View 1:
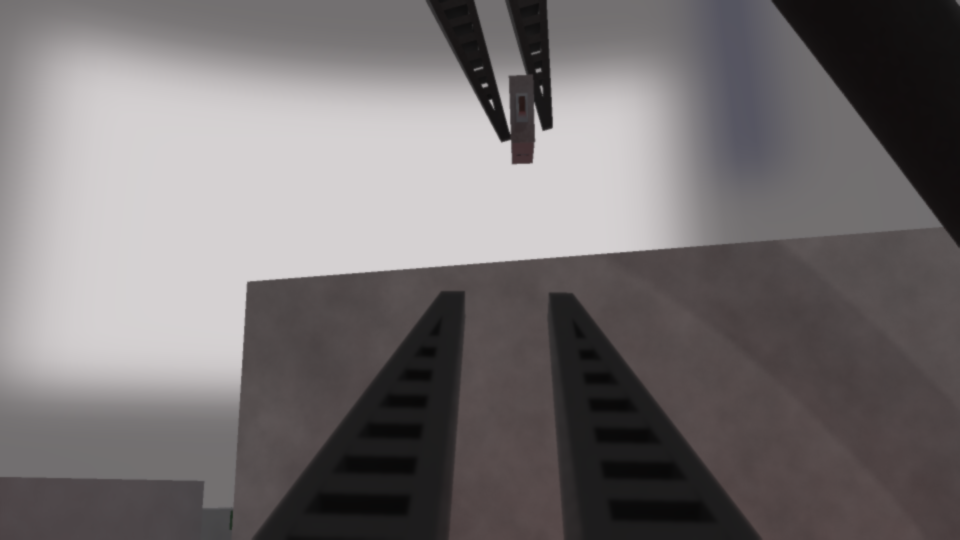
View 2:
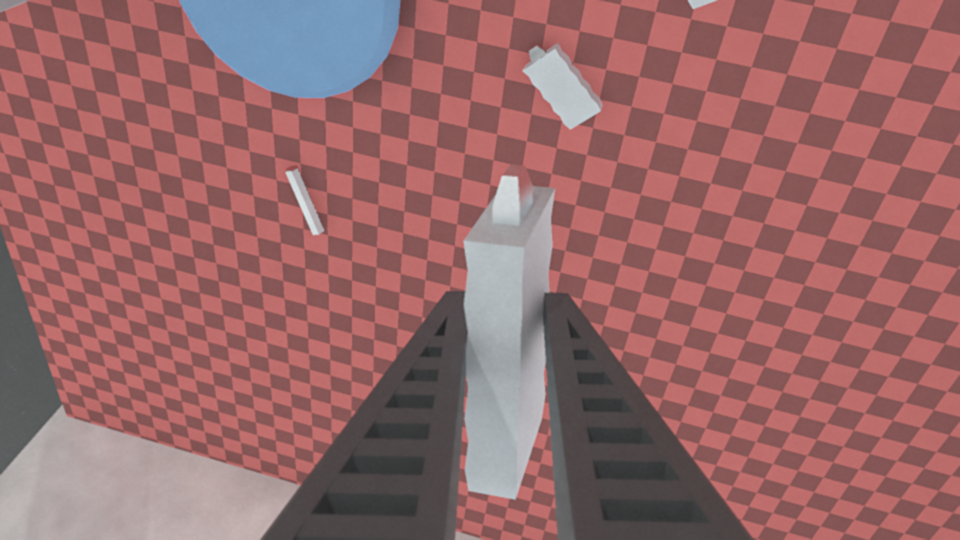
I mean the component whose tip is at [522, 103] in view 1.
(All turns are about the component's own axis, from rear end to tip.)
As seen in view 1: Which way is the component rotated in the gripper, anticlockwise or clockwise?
clockwise
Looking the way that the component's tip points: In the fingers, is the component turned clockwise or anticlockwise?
anticlockwise
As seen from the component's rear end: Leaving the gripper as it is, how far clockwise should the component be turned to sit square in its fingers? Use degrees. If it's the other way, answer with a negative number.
+13
